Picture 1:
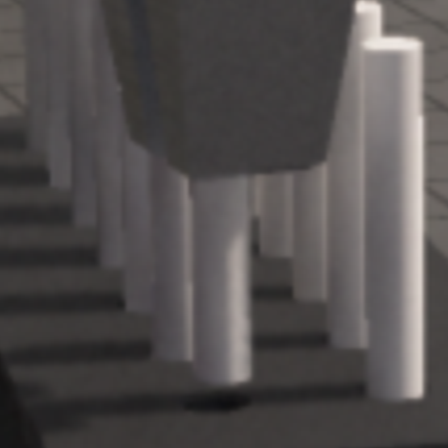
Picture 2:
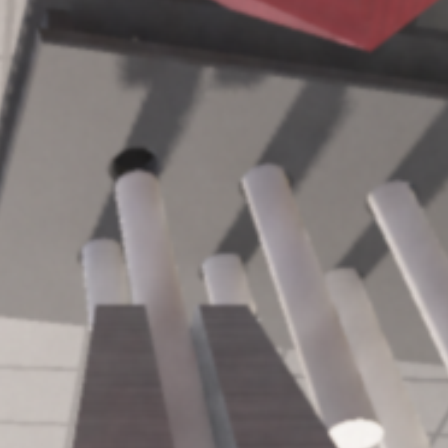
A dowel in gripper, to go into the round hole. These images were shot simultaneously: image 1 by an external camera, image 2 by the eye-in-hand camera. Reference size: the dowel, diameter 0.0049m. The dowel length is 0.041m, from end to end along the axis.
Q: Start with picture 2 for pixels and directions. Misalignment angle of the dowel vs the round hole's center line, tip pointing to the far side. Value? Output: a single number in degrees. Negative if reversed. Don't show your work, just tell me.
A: 0
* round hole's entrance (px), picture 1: [213, 401]
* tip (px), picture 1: [222, 375]
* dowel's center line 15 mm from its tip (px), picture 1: [218, 204]
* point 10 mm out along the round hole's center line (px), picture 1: [211, 289]
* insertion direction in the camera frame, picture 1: [0.01, 0.94, 0.34]
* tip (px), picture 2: [137, 186]
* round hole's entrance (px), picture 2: [135, 167]
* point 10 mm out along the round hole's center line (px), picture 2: [148, 235]
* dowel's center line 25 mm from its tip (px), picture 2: [175, 392]
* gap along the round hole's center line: 2.3 mm
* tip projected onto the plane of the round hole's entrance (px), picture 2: [134, 172]
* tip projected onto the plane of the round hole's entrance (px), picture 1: [223, 400]
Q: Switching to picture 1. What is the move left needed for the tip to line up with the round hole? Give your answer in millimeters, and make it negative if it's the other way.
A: 0.8
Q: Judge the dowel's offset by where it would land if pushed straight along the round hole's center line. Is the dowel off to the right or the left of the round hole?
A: It's off to the right.
